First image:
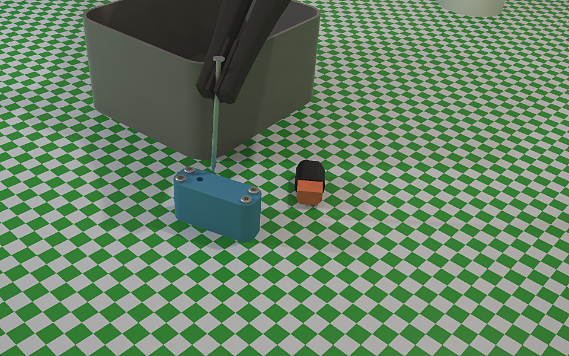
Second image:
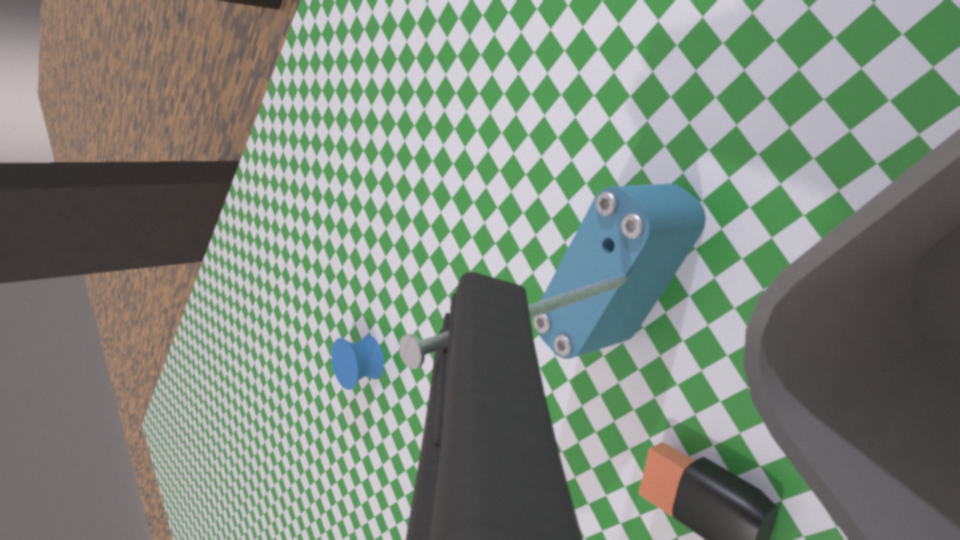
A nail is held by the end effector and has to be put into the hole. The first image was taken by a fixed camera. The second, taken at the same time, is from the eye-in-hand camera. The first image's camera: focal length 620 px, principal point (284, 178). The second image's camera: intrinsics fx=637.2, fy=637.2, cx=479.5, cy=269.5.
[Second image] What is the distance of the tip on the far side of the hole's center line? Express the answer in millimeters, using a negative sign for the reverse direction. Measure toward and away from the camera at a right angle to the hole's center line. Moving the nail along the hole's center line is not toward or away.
-4.2
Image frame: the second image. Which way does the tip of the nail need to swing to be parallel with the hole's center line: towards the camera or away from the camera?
Towards
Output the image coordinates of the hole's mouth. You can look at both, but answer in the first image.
(199, 179)
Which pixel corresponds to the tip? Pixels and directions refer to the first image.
(213, 172)
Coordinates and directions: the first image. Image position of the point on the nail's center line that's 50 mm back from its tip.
(216, 97)
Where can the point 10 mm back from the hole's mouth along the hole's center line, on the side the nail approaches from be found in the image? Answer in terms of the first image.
(199, 165)
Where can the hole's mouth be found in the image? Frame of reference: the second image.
(608, 245)
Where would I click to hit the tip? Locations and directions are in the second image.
(627, 278)
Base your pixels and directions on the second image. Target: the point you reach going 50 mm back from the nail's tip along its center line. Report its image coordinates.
(497, 322)
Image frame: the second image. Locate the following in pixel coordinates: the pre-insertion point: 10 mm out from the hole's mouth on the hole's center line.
(584, 249)
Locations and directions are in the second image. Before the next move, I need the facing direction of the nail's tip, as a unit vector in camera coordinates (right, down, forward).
[0.71, -0.18, 0.68]
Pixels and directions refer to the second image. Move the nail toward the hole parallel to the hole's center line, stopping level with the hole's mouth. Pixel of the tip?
(627, 278)
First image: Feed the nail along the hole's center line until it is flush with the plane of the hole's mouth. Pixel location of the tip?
(213, 172)
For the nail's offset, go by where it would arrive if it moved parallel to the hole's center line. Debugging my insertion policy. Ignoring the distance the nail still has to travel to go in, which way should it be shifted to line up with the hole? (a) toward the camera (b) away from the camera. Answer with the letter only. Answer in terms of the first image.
a
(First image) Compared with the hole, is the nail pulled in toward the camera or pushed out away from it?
Pushed out
